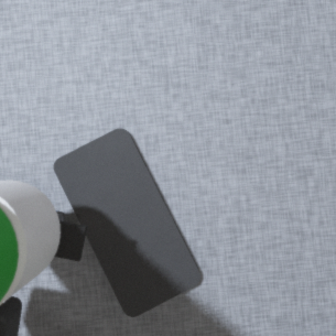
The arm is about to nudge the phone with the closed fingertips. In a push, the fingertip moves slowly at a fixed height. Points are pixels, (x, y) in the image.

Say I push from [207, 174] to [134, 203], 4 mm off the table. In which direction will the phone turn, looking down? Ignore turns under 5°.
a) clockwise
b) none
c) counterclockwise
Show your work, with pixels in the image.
In the image, it goes mostly left.
The center of mass is at [127, 220].
The push's line passes above the center of mass.
Pushing left, above the center of mass, turns it counterclockwise.
Answer: c
